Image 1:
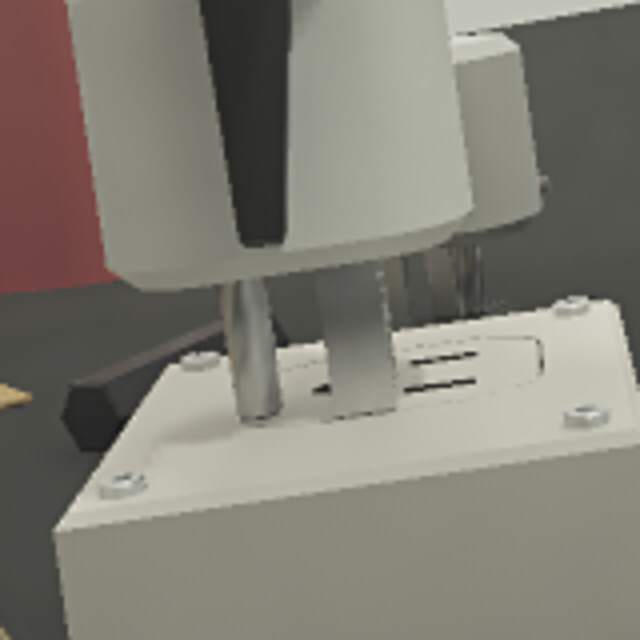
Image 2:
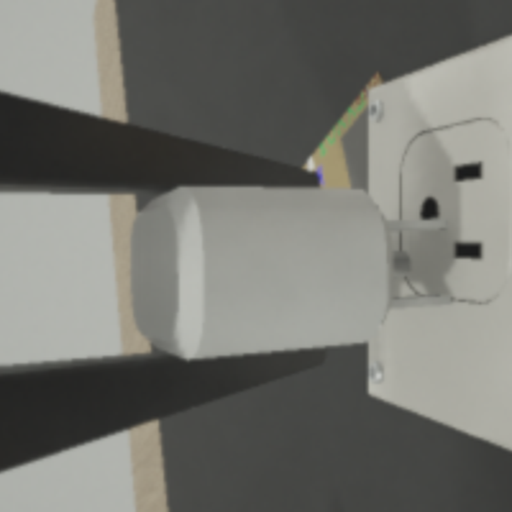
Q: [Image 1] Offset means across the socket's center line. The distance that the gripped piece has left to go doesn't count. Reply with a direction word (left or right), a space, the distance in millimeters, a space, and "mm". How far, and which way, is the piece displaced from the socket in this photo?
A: left 8.3 mm
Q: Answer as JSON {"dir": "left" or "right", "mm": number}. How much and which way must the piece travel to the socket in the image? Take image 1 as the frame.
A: {"dir": "right", "mm": 8.3}
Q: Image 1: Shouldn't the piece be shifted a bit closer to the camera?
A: No
